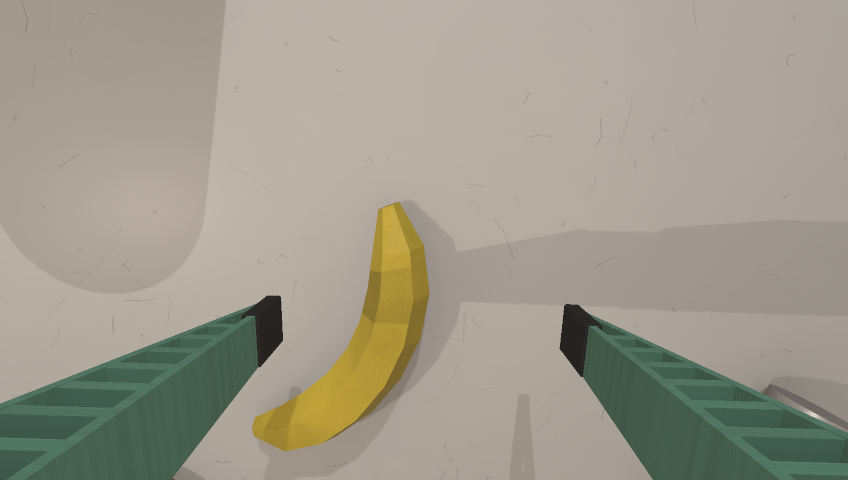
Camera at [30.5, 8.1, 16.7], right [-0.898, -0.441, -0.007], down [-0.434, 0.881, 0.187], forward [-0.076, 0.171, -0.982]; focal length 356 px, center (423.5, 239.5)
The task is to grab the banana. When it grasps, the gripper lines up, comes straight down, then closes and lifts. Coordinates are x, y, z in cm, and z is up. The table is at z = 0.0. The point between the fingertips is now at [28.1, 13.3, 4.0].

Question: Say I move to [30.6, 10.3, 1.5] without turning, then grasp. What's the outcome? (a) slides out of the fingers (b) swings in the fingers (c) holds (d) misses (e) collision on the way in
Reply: a

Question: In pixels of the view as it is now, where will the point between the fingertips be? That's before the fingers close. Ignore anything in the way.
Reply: [400, 216]

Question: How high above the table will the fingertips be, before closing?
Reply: 1.5 cm

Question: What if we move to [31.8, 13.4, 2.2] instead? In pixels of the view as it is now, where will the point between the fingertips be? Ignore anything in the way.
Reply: [343, 270]

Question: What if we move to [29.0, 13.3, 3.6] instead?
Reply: [401, 309]

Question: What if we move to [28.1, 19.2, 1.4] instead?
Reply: [367, 405]
